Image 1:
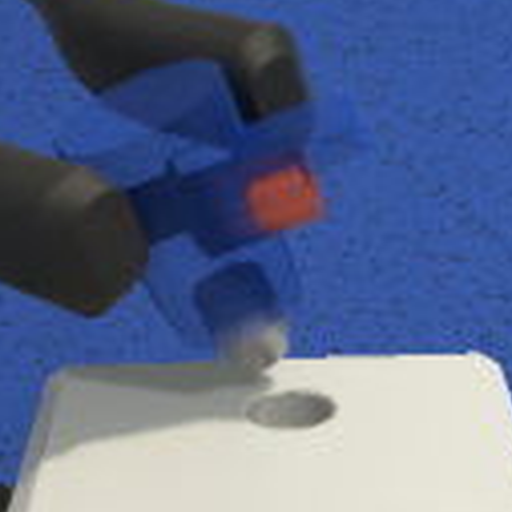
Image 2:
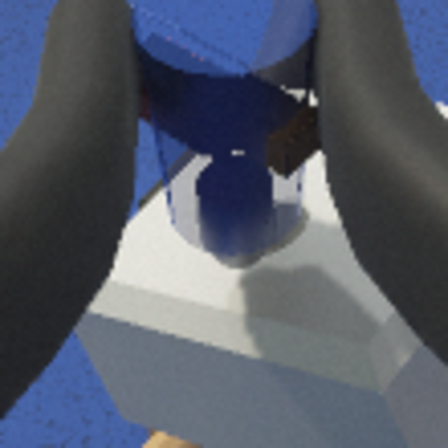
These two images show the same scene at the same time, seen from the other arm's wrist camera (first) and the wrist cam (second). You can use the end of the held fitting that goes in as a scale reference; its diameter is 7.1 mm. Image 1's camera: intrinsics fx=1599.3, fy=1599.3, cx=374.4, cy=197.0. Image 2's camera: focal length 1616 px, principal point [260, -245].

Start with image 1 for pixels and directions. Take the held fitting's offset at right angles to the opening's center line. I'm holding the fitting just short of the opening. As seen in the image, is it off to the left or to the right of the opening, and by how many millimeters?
To the left, 2.2 mm

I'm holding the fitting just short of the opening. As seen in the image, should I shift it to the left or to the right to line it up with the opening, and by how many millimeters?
To the right, 2.2 mm

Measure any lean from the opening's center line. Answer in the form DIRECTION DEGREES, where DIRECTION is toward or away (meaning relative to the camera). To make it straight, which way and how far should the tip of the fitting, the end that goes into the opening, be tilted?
toward 6

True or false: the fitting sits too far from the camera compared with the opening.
True

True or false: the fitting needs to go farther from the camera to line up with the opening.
False

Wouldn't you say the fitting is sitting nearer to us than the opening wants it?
No

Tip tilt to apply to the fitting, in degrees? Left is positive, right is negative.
+22°

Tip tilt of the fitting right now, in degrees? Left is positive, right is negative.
-22°

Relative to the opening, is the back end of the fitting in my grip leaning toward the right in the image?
No
